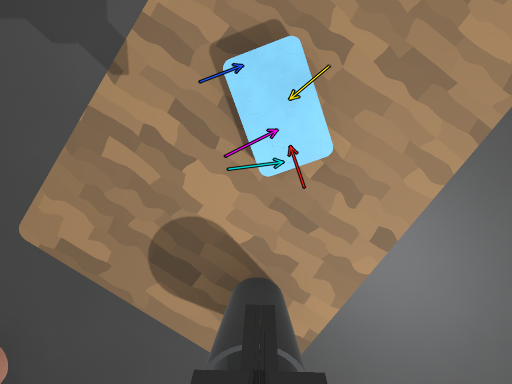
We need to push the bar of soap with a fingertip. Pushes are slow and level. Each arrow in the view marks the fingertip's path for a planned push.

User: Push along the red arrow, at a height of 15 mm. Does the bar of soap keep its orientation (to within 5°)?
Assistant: Yes.
